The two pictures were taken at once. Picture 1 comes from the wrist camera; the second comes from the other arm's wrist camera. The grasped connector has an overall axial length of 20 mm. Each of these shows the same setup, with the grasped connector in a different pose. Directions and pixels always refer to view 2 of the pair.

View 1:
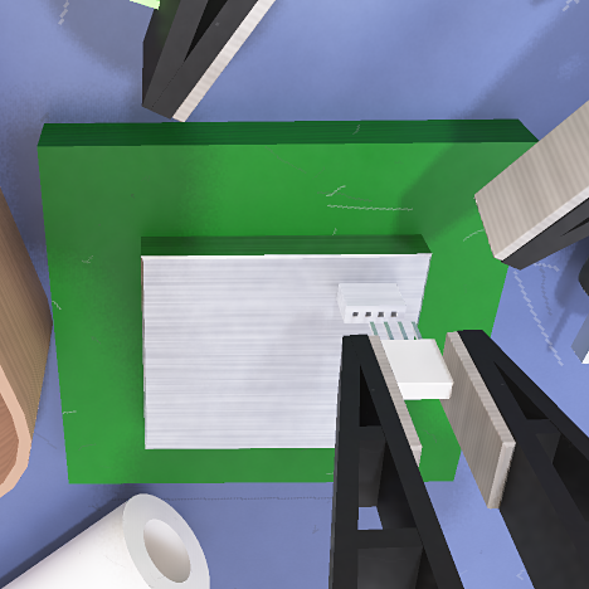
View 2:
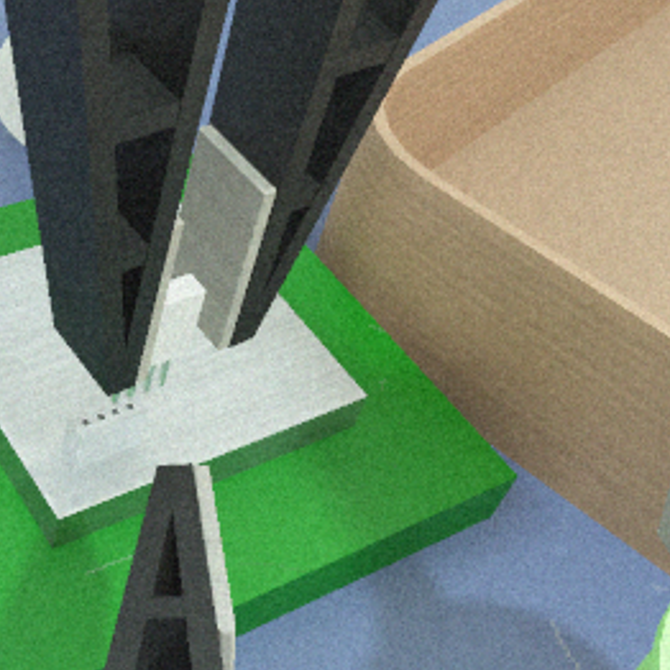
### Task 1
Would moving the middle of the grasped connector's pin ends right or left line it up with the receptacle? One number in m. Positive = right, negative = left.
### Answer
-0.0035

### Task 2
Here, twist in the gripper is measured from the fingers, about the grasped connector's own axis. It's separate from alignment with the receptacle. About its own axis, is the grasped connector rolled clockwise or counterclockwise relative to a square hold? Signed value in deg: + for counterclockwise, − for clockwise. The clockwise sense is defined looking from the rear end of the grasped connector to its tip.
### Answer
-2
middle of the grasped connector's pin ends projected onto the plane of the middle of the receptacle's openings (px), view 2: [126, 439]
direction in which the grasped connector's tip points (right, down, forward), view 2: [-0.13, 0.64, 0.75]

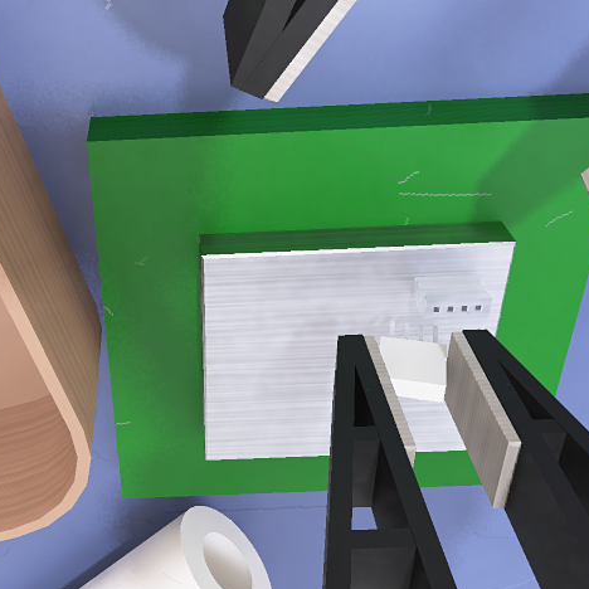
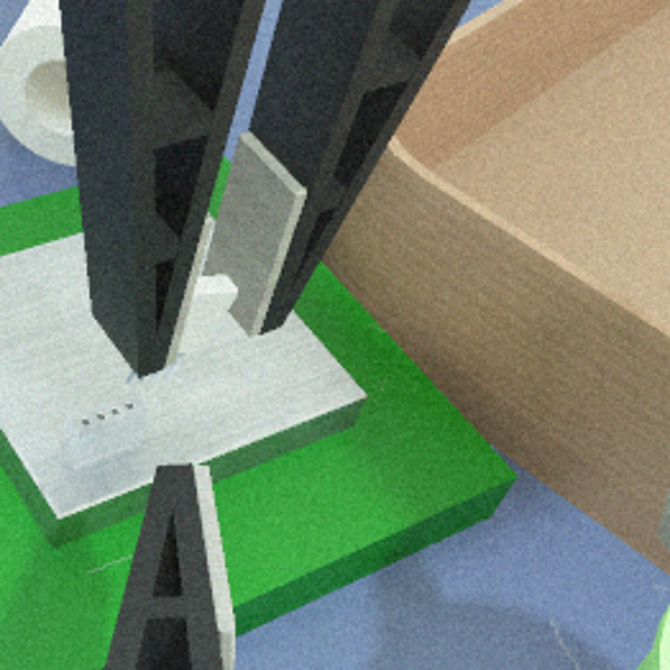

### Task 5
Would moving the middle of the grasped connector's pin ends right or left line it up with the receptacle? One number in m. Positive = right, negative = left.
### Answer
-0.0047

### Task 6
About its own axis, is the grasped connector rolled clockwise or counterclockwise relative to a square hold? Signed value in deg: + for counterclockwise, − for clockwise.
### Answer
0
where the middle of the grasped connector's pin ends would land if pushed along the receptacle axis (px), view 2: [146, 386]
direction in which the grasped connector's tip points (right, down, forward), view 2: [-0.38, 0.68, 0.63]

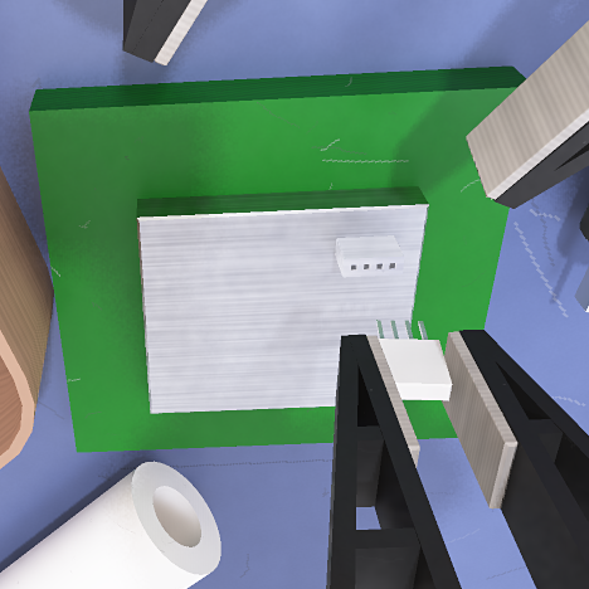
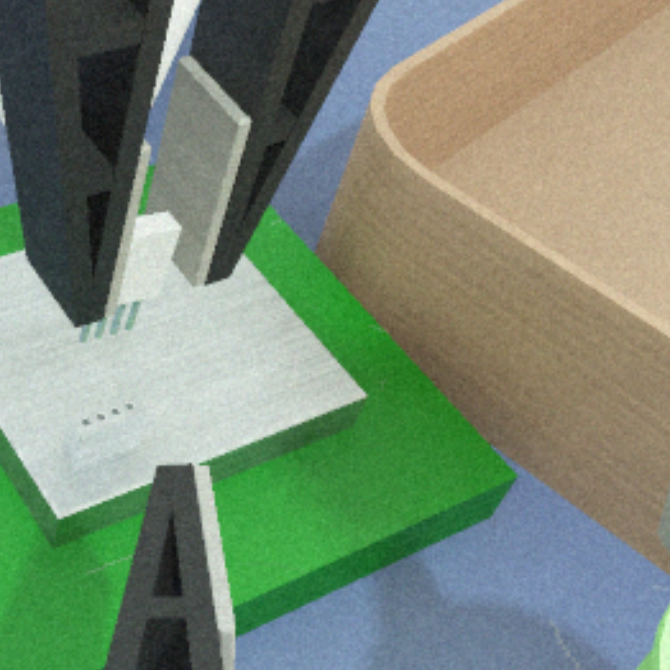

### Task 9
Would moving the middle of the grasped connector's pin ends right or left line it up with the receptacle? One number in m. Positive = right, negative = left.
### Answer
0.0027

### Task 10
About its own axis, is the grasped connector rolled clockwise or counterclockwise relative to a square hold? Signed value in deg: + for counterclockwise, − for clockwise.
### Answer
0
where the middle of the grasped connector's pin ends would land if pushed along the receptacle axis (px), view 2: [91, 405]
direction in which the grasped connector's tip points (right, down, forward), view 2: [-0.20, 0.67, 0.71]

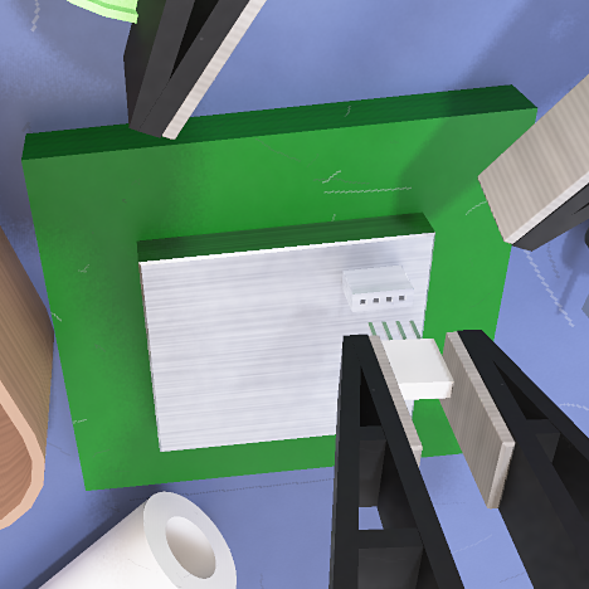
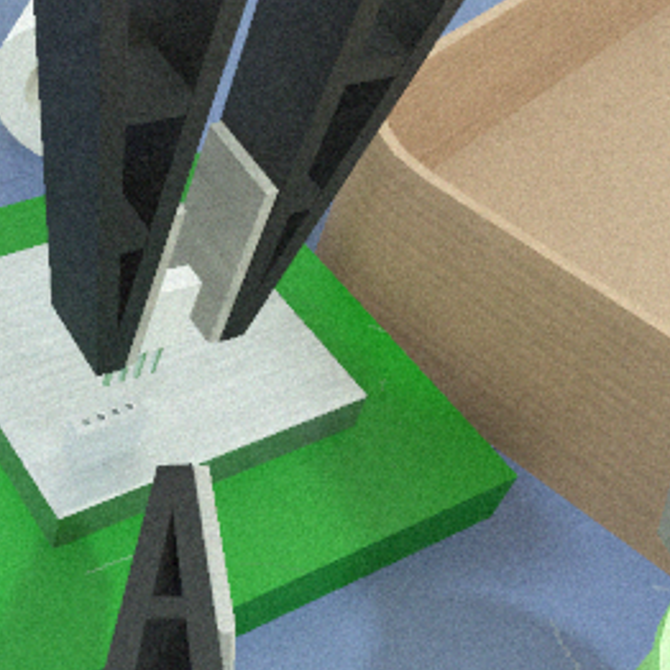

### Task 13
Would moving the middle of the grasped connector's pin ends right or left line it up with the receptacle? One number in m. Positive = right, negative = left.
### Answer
-0.0018

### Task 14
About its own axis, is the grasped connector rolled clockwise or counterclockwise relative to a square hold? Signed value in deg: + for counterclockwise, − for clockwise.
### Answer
0
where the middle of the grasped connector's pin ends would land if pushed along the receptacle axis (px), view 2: [119, 417]
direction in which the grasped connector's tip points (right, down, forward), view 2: [-0.17, 0.63, 0.76]
